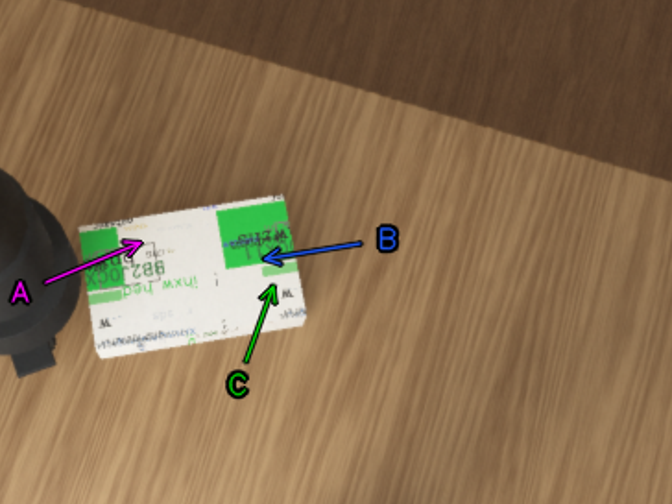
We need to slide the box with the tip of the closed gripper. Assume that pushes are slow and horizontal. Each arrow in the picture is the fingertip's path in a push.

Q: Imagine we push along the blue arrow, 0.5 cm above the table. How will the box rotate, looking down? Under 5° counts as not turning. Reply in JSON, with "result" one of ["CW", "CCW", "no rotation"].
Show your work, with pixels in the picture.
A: The push goes from [360, 243] to [265, 259].
In the picture, it goes mostly left.
The center of mass is at [192, 276].
The push's line passes through the center of mass.
Pushing left, through the center of mass, slides it with almost no turn.
Answer: {"result": "no rotation"}
